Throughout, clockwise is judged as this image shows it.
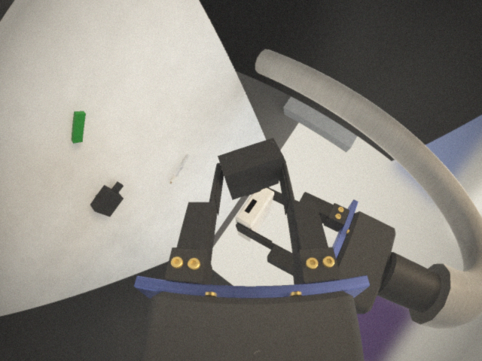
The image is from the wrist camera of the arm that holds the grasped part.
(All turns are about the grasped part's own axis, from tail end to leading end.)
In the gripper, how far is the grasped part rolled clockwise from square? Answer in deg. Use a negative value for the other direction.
-20
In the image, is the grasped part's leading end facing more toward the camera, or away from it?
away
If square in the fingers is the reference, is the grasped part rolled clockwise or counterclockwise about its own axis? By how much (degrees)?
20 degrees counterclockwise
